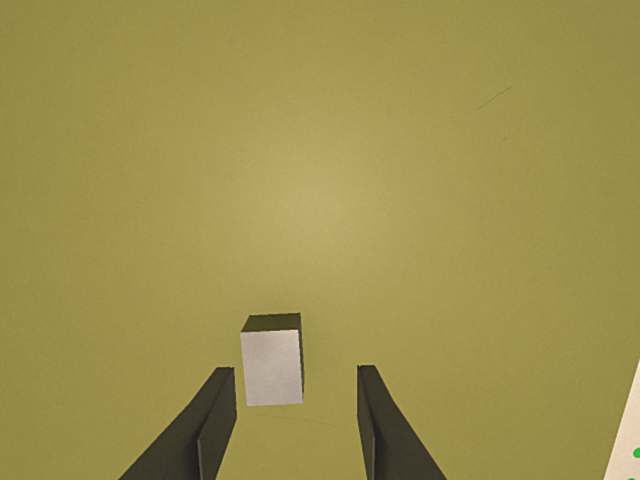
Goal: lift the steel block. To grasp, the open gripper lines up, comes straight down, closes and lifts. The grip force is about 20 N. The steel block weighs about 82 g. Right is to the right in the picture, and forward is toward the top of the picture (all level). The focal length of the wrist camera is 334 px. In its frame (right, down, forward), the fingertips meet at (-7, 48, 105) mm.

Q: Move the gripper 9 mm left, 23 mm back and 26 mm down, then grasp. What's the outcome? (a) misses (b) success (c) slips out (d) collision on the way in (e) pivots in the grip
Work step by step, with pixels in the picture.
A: Open fingertips: (231, 407) and (326, 405)
Their height above the table: 10 mm
Way in: clear.
The fingers overlap it by 7 mm from their tips.
Width at the pads: 20 mm
Once gripped, the pads press on it head-on.
Weight: about 82 g
Center of mass: (275, 357), 14 mm horizontally from the middle of where it's gripped
The pads can hold that.
Answer: b
